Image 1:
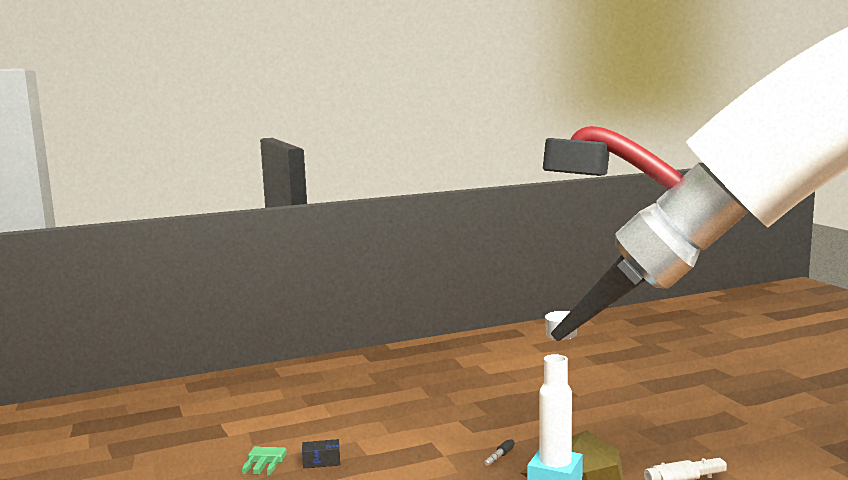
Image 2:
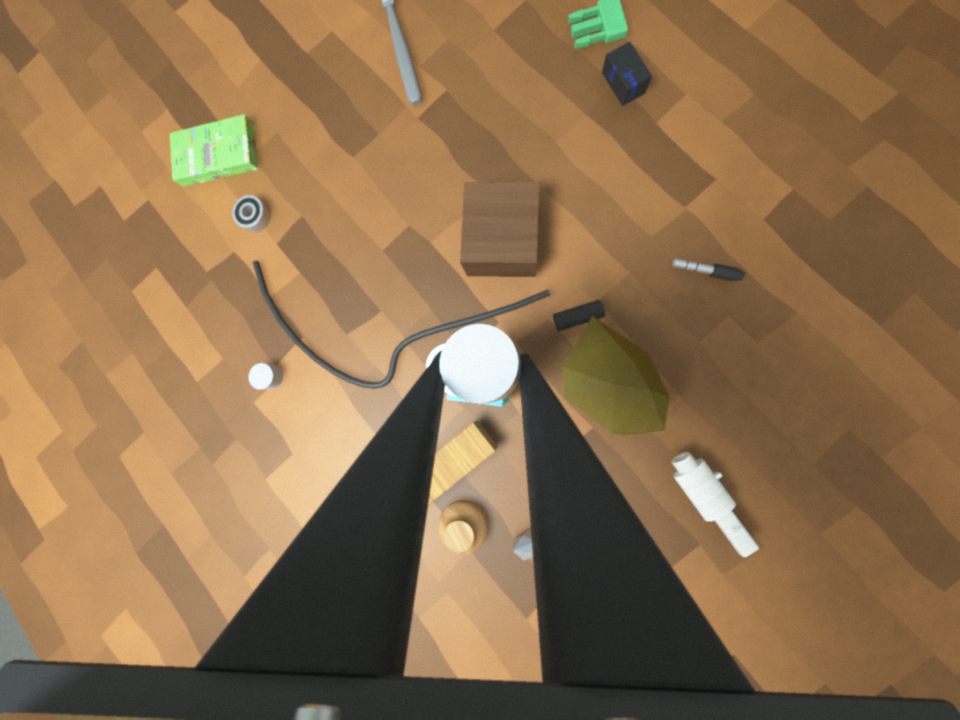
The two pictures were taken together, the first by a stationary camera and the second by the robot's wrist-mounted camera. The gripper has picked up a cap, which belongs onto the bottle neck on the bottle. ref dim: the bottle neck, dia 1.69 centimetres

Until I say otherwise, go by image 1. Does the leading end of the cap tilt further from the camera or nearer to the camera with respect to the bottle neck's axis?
Further
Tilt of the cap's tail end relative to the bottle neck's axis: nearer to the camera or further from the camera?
Nearer
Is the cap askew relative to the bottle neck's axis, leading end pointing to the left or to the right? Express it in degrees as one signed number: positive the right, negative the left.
3
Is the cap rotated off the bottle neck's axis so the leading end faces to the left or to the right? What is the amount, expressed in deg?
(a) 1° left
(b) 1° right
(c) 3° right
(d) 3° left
c
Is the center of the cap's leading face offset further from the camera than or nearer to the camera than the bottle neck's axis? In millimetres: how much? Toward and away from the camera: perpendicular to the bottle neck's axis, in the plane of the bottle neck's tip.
Further, 15 mm
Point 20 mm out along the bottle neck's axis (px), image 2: (435, 362)
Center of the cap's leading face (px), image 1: (561, 334)
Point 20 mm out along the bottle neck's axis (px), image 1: (555, 332)
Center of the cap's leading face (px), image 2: (486, 368)
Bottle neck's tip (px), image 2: (448, 366)
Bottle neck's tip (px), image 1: (555, 358)
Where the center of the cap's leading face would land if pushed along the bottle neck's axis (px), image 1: (561, 351)
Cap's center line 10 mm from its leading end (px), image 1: (560, 321)
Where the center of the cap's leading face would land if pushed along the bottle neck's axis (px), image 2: (490, 370)
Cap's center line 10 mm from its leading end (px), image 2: (480, 364)
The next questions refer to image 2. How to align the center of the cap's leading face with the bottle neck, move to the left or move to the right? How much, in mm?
Left, 15 mm
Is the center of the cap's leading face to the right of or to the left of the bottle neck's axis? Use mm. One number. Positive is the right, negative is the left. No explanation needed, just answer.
15
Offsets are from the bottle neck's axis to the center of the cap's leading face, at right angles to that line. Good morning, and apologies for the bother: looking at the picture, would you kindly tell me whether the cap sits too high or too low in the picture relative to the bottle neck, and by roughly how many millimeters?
Too low, by 2 mm
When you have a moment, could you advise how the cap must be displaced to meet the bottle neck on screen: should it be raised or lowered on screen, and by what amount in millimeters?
Raised, 2 mm
